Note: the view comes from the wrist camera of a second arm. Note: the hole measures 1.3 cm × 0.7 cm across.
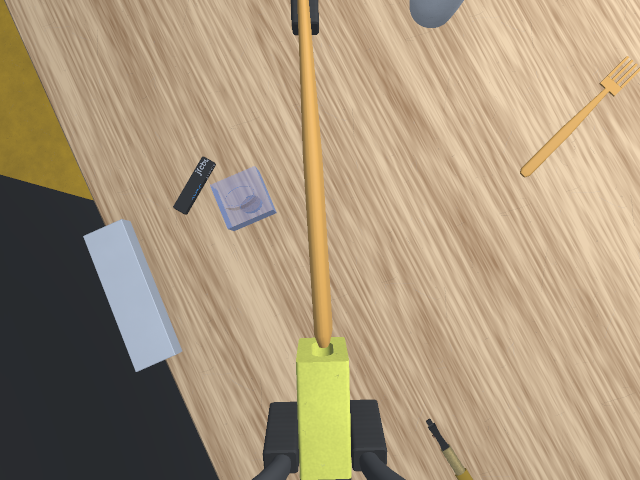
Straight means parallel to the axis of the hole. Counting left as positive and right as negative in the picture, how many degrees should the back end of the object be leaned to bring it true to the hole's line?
-2°
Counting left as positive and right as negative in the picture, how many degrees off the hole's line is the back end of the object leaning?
2°
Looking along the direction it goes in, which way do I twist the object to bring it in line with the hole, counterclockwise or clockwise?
Twist it 11° counterclockwise.
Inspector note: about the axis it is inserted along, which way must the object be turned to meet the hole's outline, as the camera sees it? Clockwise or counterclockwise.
counterclockwise
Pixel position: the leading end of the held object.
(324, 344)
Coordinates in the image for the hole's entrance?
(322, 348)
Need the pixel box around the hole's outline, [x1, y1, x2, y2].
[310, 341, 333, 356]
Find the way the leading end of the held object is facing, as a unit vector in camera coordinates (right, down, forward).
[0.06, 1.00, 0.08]
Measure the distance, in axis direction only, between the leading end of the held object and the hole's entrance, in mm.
1.3 mm
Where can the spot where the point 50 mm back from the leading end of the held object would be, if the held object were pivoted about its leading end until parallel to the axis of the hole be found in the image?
(320, 183)
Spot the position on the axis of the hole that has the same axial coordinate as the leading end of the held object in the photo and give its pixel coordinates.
(321, 344)
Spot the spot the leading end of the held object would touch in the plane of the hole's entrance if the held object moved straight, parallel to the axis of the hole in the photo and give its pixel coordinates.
(324, 348)
